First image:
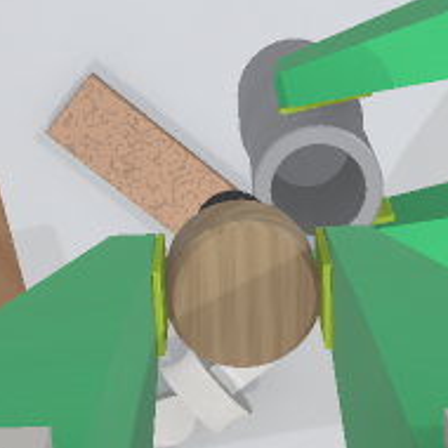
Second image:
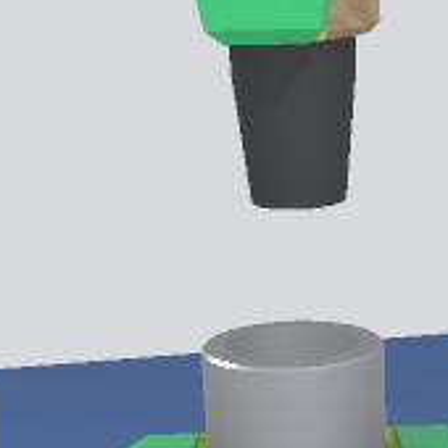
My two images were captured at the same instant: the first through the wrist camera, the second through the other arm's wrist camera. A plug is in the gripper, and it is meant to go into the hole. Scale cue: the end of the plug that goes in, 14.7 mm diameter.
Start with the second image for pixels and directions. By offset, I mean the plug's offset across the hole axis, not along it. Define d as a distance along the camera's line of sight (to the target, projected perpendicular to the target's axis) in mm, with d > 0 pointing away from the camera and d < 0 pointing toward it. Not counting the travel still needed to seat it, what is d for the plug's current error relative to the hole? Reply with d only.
14.1

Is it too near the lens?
No

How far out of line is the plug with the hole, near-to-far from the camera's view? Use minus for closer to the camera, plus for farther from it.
+14.1 mm

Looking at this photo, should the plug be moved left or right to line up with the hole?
It should be moved left.

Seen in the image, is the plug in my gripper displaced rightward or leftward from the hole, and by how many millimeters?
Rightward, 1.4 mm

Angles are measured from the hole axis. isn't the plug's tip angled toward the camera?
no

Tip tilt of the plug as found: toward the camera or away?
As found, the tip is tilted 2° away from the camera.
